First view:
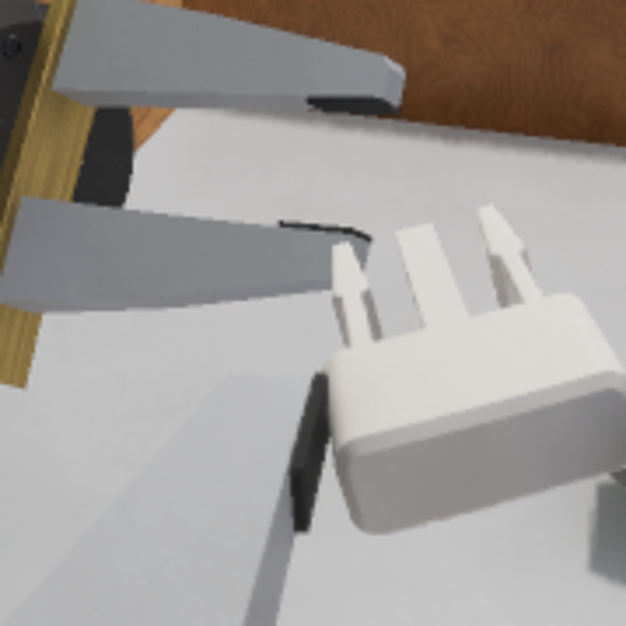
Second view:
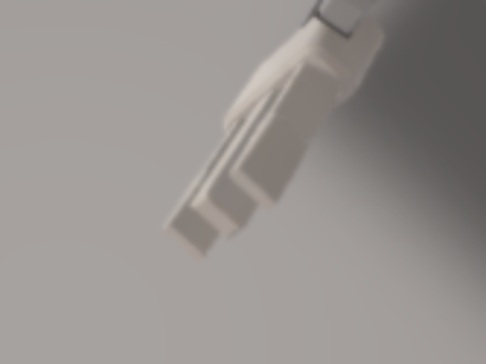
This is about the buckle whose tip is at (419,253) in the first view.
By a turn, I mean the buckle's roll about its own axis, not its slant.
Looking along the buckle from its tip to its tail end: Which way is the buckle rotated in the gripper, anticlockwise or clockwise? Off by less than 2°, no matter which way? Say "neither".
clockwise

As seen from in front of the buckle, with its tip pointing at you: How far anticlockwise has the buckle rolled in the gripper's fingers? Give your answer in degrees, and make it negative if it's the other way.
-12

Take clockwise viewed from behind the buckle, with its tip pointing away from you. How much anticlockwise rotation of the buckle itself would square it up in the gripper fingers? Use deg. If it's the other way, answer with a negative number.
-12

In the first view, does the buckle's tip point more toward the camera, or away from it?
away

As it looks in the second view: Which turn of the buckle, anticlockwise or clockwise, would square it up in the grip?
anticlockwise
